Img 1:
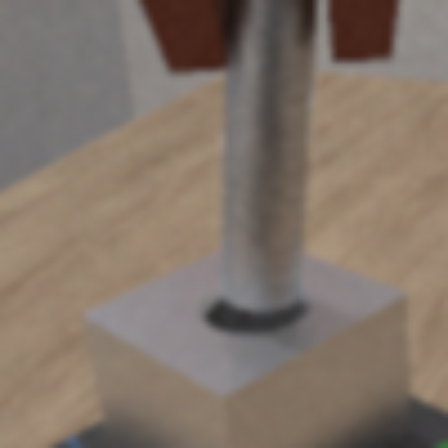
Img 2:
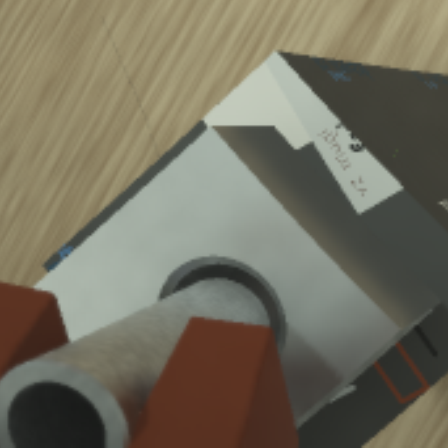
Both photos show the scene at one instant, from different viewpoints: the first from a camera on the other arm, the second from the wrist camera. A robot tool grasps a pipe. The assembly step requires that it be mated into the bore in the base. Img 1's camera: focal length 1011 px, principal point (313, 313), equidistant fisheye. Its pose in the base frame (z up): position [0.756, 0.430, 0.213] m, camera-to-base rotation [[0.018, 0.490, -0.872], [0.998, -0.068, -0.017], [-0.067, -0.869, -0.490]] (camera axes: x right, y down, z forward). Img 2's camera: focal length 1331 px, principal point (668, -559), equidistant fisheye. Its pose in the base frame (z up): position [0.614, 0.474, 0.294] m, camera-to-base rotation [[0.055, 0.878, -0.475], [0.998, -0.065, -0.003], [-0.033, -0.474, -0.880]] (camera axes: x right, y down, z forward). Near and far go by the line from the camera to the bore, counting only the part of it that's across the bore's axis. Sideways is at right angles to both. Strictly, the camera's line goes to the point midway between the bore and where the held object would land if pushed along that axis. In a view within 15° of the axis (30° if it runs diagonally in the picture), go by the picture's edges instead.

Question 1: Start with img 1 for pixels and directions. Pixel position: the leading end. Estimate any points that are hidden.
(260, 290)
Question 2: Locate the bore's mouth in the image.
(255, 304)
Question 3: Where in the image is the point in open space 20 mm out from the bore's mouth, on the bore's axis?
(240, 162)
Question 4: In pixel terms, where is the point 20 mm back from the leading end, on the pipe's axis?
(266, 146)
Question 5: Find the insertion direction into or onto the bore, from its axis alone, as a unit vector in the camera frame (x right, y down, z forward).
[0.07, 0.87, 0.49]
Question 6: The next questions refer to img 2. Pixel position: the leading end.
(221, 324)
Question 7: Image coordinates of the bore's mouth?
(220, 321)
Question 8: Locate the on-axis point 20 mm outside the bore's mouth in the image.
(148, 347)
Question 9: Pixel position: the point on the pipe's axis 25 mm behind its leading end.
(159, 365)
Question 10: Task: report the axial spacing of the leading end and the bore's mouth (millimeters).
2
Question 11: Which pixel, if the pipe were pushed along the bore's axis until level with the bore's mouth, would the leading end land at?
(228, 322)
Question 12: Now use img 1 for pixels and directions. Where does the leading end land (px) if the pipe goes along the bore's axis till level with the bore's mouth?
(261, 304)
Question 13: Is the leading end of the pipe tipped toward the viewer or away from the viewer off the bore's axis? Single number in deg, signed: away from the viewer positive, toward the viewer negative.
1
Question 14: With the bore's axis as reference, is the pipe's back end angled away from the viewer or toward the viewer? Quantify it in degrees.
1 deg toward
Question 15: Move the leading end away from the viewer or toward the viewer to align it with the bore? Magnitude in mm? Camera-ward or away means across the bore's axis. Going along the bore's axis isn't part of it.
0 mm
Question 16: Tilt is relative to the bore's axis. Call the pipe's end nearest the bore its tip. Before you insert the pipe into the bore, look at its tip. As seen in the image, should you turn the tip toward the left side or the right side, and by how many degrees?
The right side, 7 degrees
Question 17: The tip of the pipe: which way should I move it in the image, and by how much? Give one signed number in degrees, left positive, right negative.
-7°
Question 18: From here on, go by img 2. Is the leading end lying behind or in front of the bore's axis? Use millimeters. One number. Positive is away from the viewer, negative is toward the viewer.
-1
